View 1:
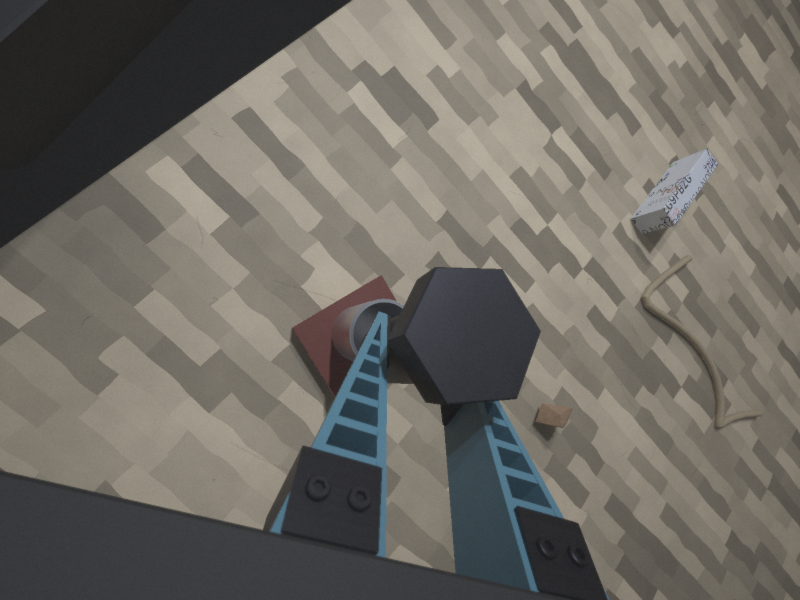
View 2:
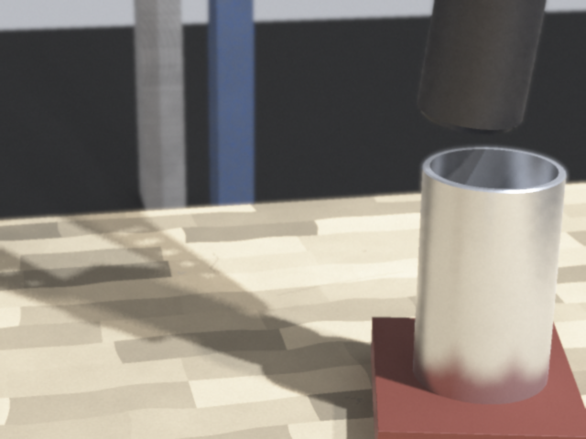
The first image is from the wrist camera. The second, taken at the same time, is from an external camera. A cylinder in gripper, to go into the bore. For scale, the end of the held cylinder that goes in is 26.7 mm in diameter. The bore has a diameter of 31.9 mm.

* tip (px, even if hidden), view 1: (385, 354)
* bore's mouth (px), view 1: (384, 334)
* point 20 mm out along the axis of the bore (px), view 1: (397, 334)
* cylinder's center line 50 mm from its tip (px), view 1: (424, 345)
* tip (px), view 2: (468, 118)
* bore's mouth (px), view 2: (493, 168)
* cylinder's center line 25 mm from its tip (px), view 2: (485, 21)
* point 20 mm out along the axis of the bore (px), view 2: (499, 90)
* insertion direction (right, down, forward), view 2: [-0.01, 0.94, 0.35]
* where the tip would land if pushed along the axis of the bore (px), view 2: (465, 158)
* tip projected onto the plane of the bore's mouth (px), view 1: (379, 352)
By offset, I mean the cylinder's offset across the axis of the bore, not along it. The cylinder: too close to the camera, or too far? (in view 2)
Too far
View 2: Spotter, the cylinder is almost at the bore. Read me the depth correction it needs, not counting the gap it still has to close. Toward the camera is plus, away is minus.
+6.3 mm
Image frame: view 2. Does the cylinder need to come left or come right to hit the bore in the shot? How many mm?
Right, 7.2 mm
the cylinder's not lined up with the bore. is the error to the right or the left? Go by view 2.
to the left
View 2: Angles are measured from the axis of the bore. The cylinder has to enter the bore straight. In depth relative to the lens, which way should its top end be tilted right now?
Away from the lens
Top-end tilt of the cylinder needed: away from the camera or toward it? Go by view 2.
The top end needs tilting 2° away from the camera.
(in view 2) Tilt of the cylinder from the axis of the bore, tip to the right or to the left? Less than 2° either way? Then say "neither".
left
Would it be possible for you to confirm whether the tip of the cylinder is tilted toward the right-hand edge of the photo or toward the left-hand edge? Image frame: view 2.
It is tilted toward the left-hand edge.
